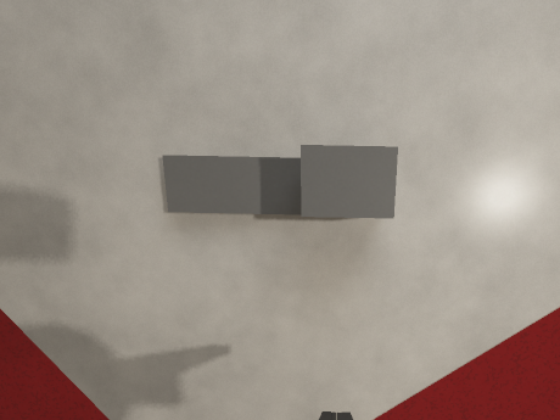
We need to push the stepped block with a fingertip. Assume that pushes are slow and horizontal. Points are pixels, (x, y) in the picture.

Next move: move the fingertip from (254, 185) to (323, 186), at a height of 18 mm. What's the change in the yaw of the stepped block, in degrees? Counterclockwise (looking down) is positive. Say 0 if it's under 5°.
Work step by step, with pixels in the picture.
In the picture, it goes mostly right.
The center of mass is at (316, 186).
The push's line passes through the center of mass.
Pushing right, through the center of mass, slides it with almost no turn.
Answer: 0
